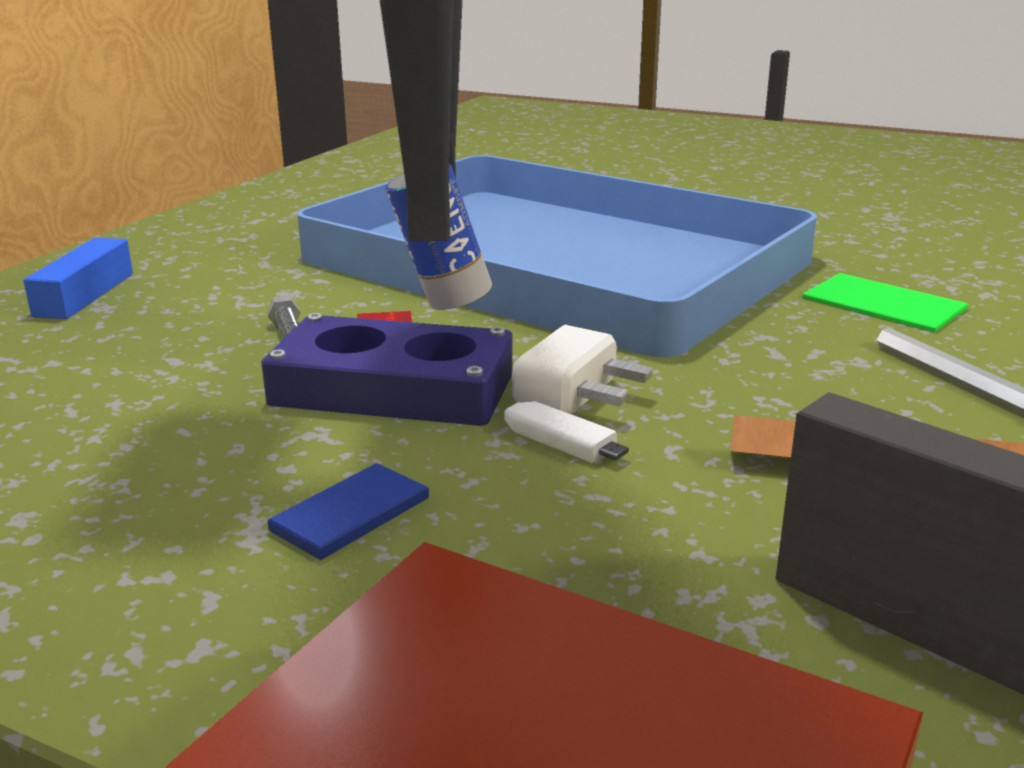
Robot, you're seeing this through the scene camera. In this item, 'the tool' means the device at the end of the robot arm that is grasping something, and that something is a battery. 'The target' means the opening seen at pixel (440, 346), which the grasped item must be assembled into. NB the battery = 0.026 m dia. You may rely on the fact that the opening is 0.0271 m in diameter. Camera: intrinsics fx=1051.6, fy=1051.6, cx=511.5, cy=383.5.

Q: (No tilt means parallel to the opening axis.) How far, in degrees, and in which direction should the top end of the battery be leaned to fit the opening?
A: 17° to the right
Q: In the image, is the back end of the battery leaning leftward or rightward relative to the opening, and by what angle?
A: Leftward, 17°
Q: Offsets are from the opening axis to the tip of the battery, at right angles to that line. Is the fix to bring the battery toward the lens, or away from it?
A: Toward the lens, 23.9 mm.
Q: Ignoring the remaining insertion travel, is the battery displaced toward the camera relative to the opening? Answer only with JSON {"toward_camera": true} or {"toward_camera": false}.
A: {"toward_camera": false}
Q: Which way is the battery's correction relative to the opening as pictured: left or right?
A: Left
